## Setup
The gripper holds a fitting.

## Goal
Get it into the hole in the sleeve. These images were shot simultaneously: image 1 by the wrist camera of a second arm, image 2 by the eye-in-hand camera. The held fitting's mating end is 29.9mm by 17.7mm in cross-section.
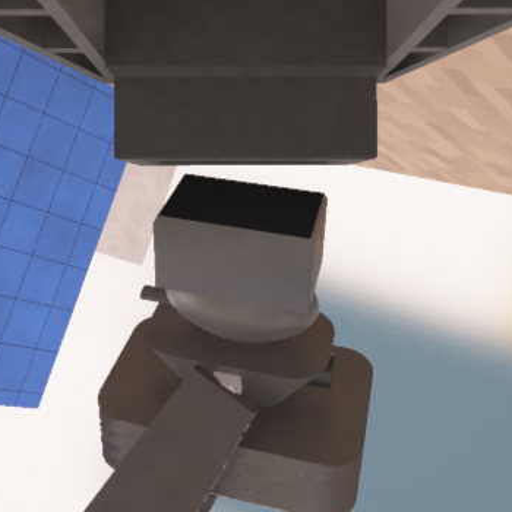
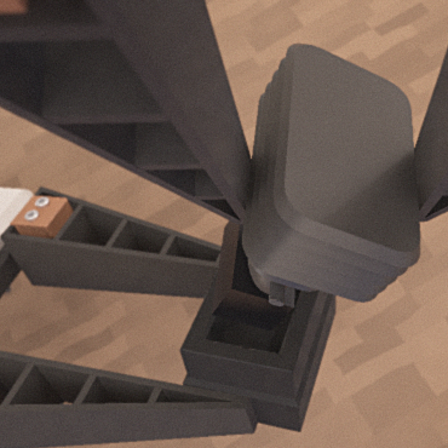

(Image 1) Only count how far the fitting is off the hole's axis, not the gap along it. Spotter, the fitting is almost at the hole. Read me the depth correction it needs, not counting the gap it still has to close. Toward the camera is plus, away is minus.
-4 mm

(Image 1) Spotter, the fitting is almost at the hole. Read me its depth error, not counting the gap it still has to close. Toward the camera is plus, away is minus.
+4 mm

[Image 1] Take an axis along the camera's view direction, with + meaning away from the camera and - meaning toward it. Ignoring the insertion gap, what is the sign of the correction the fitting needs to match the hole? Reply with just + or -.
+

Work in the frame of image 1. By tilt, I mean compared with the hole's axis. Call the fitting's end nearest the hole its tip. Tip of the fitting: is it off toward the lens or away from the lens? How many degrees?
Toward the lens, 30°

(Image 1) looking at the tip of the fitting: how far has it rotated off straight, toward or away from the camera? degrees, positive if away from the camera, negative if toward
-30°
